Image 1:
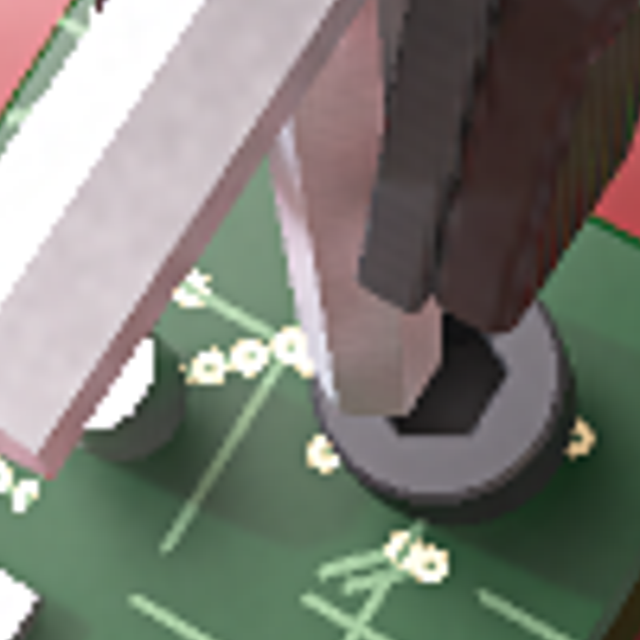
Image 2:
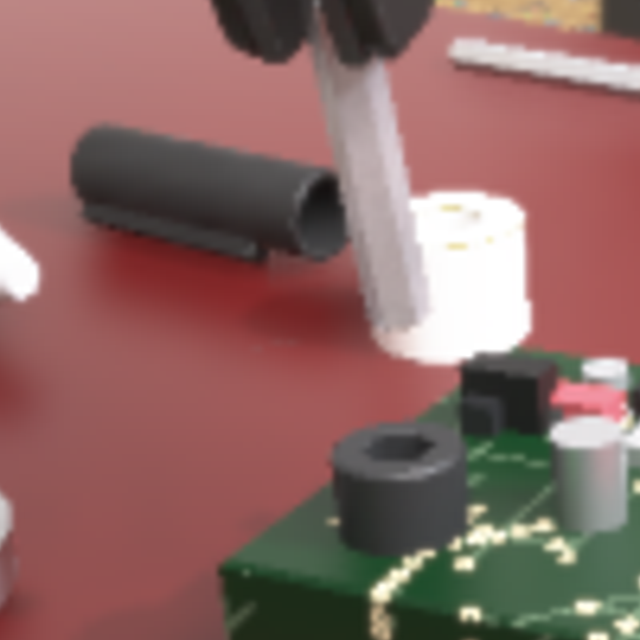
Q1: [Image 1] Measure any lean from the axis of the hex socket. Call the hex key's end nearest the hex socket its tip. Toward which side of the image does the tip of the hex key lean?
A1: Left
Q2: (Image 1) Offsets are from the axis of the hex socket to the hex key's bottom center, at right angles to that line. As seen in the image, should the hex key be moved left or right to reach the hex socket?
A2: Right
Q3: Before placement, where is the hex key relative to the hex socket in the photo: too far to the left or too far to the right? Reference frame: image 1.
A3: It's too far to the left.
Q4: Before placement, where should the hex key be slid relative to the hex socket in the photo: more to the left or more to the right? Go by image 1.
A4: It should be slid more to the right.
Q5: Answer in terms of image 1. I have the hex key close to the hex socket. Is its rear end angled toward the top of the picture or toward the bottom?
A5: Top
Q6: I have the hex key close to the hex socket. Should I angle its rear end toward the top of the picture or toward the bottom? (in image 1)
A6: Bottom
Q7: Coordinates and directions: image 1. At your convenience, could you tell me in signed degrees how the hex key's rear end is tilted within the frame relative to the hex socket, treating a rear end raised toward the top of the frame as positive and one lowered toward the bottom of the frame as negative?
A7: +3°
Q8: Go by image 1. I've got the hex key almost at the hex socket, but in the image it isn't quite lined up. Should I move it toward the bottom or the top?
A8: top
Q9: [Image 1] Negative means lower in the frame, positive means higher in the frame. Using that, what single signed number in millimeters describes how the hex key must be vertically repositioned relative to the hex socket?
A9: +1.6 mm
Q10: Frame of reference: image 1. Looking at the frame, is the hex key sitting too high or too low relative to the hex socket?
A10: Too low
